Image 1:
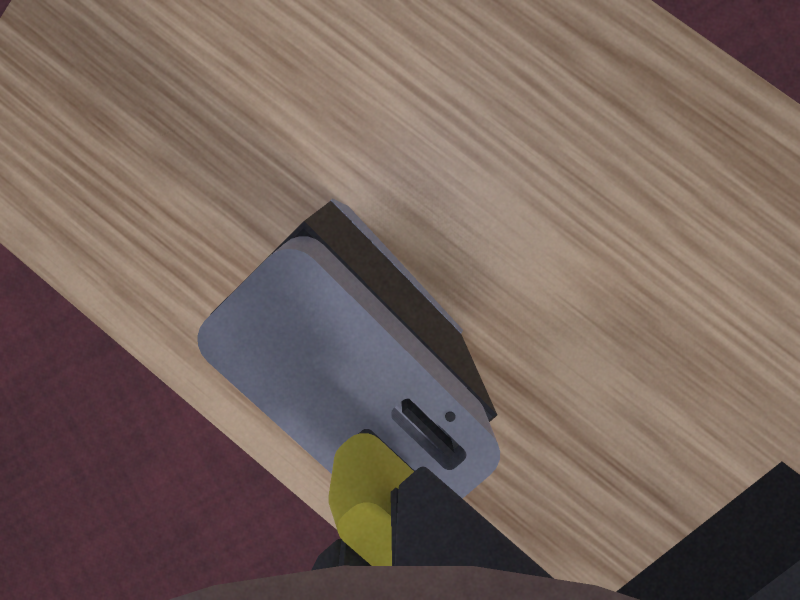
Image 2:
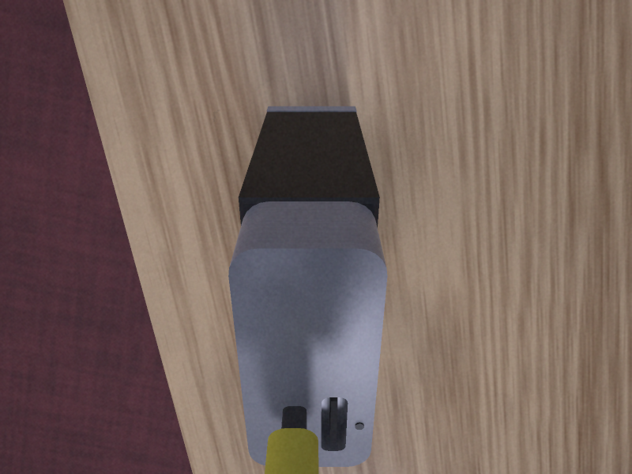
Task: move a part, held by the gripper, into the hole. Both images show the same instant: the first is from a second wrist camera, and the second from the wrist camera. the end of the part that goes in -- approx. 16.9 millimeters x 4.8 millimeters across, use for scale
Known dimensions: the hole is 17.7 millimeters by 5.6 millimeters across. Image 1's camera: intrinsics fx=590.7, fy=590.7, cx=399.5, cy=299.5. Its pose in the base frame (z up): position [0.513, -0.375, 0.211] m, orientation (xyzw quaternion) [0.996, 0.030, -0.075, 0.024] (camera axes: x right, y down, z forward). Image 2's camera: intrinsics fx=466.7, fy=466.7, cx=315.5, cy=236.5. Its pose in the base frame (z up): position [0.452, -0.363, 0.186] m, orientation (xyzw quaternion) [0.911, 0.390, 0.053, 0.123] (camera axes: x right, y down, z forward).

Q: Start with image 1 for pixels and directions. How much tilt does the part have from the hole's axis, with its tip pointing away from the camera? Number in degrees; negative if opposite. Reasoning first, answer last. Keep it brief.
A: If it were straight, the part would be seen about 29° from end-on
It's seen about 29° from end-on
Its rear end leans 29 - 29 = 0°
=> 0
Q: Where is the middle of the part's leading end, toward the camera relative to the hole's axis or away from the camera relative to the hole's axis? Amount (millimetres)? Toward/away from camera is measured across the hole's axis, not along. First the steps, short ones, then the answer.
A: Image 1: tip at (389, 462), hole at (429, 434)
Image 2: tip at (295, 432), hole at (333, 425)
Let g be the gap along the axis, d the offset away from image 1's camera, and s the offset to the right in image 1
s ≈ -8.1 mm
In image 1 it looks 3.9 mm out along the axis: 0.45 g + 0.89 d + 0.07 s = 3.9
In image 2 it looks 1.1 mm out along the axis: 0.79 g + 0.46 d + 0.41 s = 1.1
Solving: g = 3.8 mm, d = 3.1 mm
=> 3.1 mm away
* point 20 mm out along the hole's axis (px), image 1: (438, 490)
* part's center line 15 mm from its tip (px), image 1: (390, 508)
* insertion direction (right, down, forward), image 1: [-0.03, -0.23, 0.97]
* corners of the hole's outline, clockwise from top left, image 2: (321, 397), (348, 397), (345, 450), (320, 450)
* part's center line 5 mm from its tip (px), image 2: (294, 454)
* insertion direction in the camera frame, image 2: [0.00, -0.50, 0.86]
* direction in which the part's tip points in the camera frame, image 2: [0.00, -0.51, 0.86]
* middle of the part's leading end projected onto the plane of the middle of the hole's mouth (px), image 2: (296, 417)
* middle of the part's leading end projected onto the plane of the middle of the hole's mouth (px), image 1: (388, 453)
